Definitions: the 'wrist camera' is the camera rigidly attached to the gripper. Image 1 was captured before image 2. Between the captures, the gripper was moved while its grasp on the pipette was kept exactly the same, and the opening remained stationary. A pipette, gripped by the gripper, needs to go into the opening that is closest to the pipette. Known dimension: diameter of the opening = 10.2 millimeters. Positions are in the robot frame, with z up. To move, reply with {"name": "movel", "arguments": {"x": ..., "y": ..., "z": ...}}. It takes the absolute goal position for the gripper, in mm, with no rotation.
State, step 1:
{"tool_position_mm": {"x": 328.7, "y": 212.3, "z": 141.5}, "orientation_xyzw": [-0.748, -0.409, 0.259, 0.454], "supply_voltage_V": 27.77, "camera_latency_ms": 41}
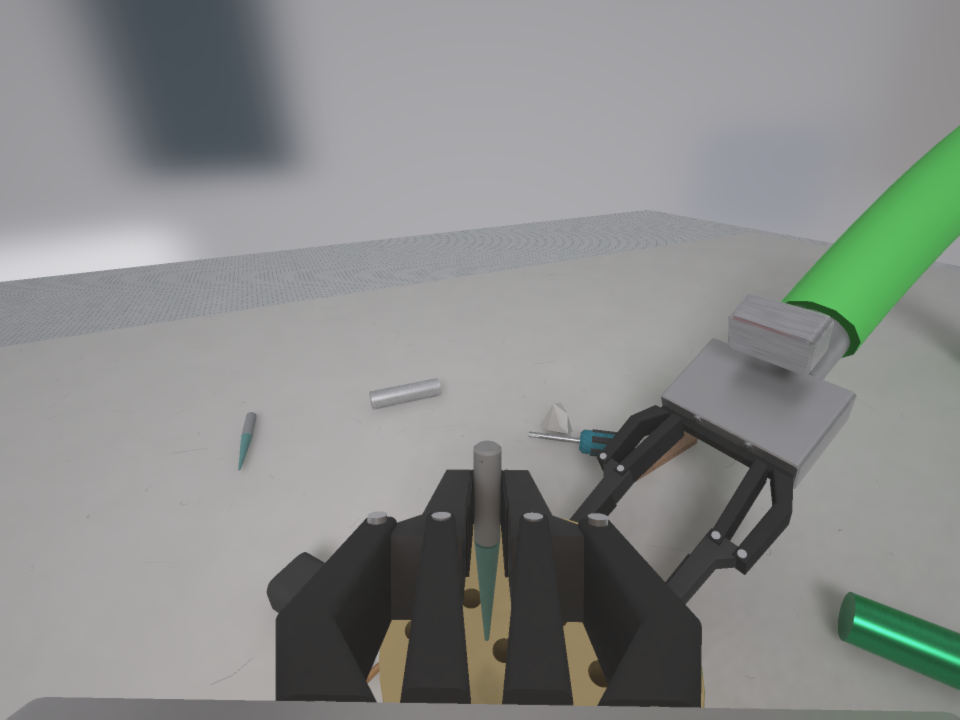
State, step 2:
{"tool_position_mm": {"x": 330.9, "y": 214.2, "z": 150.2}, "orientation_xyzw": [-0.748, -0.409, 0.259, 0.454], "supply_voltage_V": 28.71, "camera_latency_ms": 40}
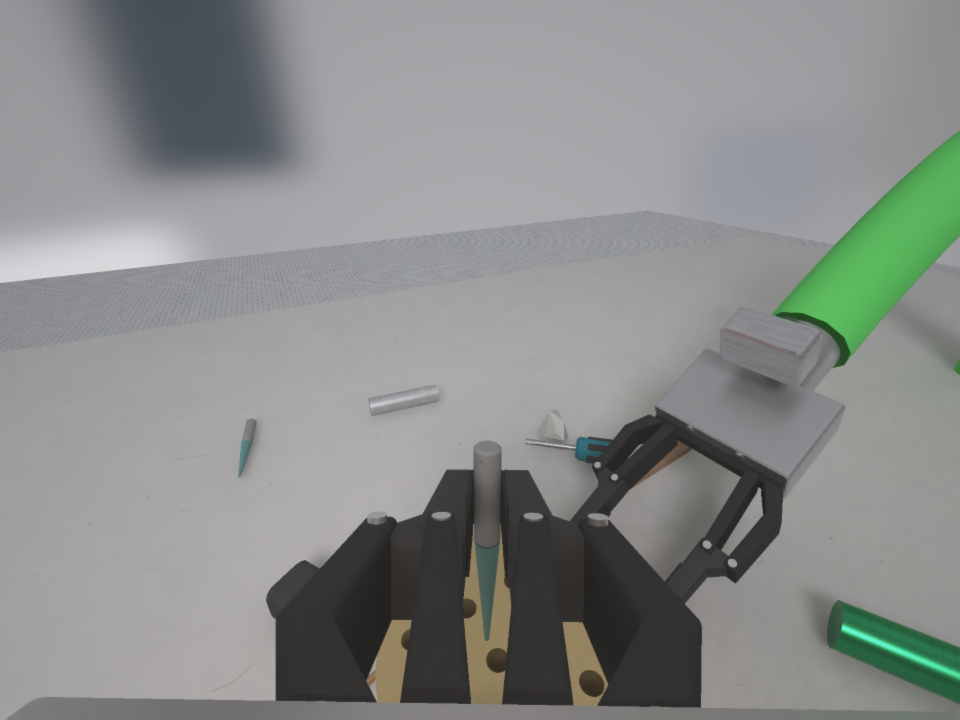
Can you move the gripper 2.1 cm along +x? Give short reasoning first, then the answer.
Now at {"x": 330.9, "y": 214.2, "z": 150.2}
Move by {"x": 21.0, "y": 0.0, "z": 0.0}
x: 330.9 + 21.0 = 351.9
y: 214.2 + 0.0 = 214.2
z: 150.2 + 0.0 = 150.2
Final answer: {"name": "movel", "arguments": {"x": 351.9, "y": 214.2, "z": 150.2}}
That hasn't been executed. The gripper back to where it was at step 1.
{"name": "movel", "arguments": {"x": 328.7, "y": 212.3, "z": 141.5}}
